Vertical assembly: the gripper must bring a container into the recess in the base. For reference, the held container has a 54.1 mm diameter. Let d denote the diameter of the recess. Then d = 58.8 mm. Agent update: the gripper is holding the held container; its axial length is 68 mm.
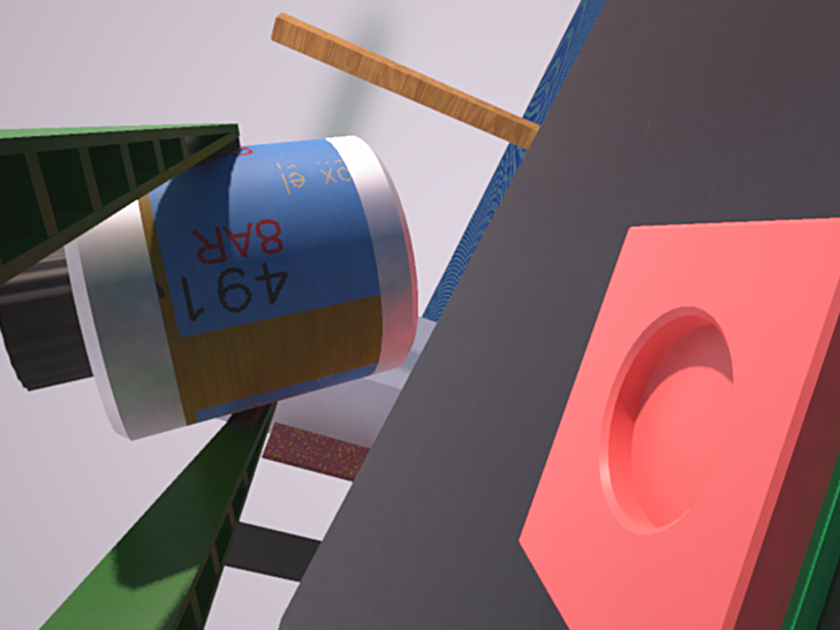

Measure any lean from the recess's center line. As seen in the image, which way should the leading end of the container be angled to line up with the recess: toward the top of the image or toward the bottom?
bottom
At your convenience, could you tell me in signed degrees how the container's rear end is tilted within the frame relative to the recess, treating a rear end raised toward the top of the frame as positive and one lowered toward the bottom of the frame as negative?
-30.1°
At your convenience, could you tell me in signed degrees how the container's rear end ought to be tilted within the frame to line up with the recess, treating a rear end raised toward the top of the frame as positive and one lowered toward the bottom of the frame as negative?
+30.1°
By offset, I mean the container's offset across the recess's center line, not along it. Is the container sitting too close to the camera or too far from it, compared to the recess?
Too close
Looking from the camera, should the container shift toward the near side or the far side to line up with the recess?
Far side
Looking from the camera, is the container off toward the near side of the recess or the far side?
Near side
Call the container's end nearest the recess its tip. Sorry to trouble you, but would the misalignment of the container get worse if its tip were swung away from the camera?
Yes
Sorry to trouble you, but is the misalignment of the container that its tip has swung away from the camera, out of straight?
Yes
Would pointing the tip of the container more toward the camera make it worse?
No
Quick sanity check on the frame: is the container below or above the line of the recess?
Above
